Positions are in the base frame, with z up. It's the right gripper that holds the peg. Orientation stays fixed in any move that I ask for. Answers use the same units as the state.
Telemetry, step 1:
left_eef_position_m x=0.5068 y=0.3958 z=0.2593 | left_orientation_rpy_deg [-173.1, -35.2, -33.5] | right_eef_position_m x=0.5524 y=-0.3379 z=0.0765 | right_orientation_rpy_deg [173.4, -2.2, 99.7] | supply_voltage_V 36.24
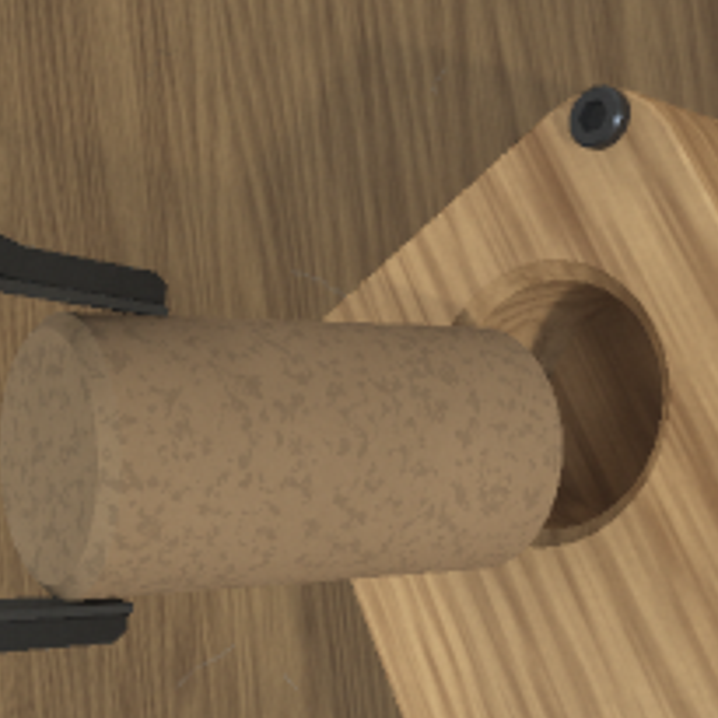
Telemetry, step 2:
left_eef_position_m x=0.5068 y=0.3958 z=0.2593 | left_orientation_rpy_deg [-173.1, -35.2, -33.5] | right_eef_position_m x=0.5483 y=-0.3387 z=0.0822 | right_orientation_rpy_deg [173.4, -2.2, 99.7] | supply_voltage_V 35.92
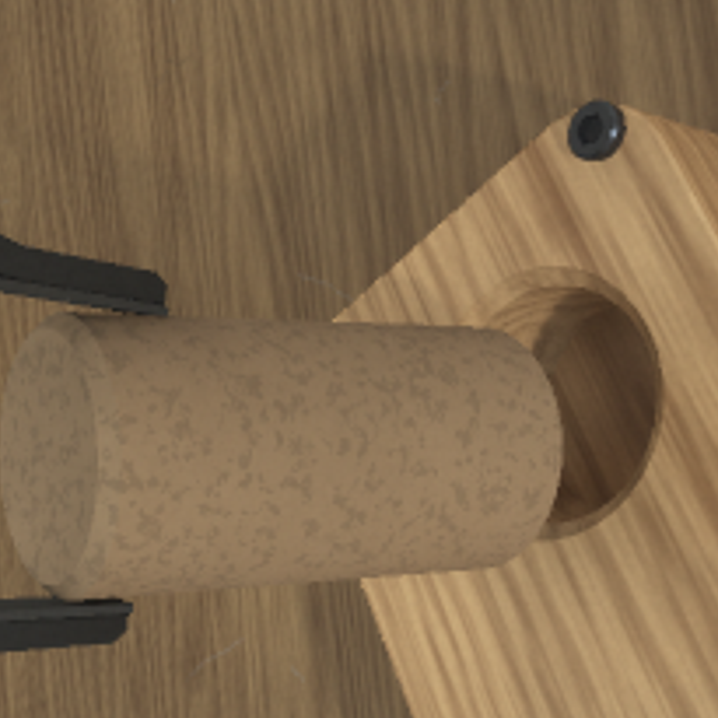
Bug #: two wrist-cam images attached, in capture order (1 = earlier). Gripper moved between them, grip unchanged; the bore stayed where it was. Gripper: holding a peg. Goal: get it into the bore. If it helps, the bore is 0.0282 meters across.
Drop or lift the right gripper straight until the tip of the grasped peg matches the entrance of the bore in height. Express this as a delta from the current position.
x=0.0000 y=0.0000 z=-0.0080
